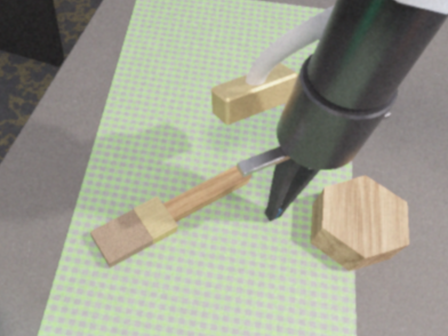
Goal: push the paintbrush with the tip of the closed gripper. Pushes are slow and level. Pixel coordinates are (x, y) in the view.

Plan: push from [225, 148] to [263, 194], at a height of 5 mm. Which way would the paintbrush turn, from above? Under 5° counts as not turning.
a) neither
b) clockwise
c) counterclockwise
b
